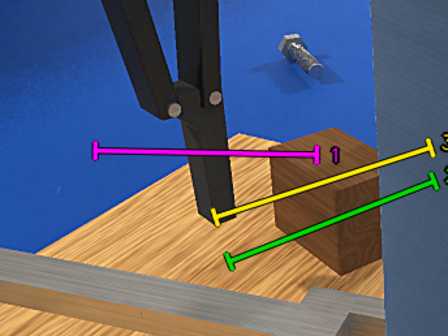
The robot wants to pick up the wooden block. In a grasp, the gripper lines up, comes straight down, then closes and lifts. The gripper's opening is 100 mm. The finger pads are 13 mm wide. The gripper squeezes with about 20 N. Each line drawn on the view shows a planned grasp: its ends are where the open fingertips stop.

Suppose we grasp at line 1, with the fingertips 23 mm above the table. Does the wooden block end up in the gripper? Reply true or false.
false
